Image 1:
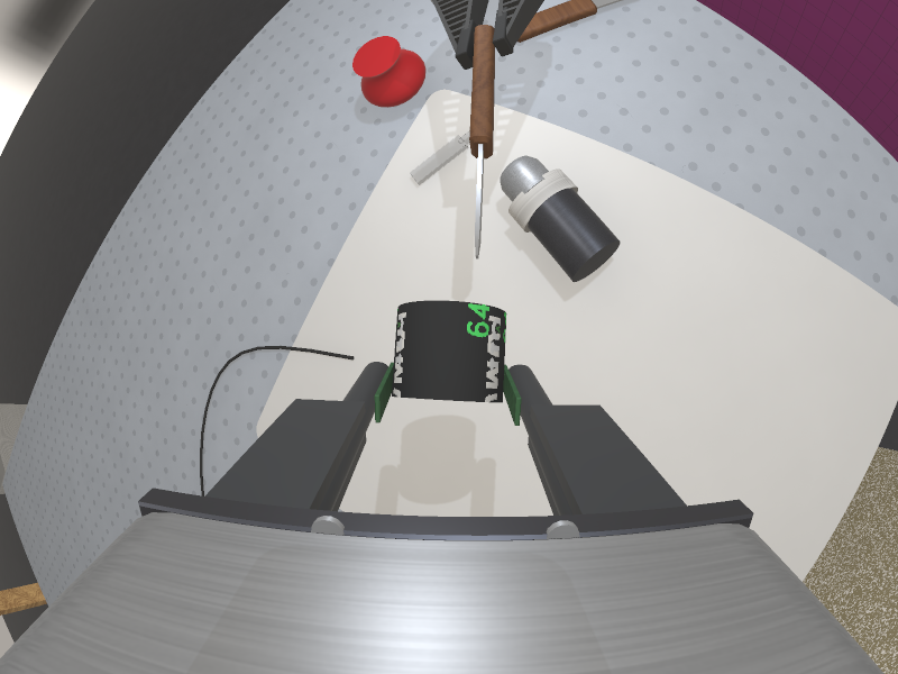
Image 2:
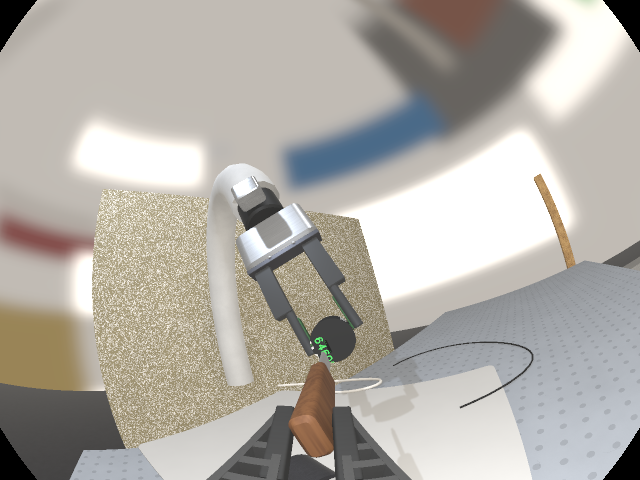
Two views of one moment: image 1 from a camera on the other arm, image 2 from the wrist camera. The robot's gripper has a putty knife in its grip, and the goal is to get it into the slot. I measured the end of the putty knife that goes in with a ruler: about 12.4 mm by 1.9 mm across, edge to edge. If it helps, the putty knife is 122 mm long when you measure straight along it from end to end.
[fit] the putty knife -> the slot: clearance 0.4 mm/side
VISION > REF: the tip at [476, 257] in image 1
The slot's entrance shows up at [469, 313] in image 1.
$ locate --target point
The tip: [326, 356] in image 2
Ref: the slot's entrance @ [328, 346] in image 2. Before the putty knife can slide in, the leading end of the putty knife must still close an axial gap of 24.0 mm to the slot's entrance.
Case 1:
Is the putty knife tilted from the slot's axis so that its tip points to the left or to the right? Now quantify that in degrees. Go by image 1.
0°
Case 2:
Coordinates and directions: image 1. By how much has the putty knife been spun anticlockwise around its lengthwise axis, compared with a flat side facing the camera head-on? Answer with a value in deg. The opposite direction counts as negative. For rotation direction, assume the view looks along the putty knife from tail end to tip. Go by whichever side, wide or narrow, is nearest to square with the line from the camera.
-4
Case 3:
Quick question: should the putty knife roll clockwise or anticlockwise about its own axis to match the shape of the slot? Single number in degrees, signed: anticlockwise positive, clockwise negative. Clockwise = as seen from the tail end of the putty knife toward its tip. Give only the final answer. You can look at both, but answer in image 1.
0
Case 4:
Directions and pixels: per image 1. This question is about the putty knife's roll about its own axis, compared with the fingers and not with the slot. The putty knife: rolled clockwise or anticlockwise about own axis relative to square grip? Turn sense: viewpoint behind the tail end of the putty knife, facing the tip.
anticlockwise
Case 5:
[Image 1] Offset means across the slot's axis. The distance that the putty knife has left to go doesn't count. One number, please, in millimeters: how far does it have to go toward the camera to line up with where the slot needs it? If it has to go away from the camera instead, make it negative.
+2.5 mm
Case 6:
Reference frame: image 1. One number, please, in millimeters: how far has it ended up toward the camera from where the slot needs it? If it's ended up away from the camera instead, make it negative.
-2.5 mm
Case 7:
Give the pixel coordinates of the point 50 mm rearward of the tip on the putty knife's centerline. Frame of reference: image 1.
[481, 150]
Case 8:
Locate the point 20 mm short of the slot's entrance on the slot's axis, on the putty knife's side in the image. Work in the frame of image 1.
[471, 264]
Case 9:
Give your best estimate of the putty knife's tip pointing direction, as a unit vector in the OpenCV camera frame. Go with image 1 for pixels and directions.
[-0.06, 0.99, -0.13]
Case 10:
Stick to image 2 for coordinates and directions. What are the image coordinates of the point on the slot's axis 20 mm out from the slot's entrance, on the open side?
[327, 351]
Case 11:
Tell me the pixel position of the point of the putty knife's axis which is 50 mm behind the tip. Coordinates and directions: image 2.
[323, 375]
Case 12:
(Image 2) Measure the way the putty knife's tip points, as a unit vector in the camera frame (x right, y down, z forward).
[0.07, 0.25, 0.97]
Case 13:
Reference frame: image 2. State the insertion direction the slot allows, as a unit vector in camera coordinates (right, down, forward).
[0.07, 0.25, 0.97]
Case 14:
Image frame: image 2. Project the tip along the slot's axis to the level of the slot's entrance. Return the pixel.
[327, 349]
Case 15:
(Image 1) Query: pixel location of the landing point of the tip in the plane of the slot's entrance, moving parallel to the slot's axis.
[474, 315]
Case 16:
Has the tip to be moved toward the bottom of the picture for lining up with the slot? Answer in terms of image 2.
no
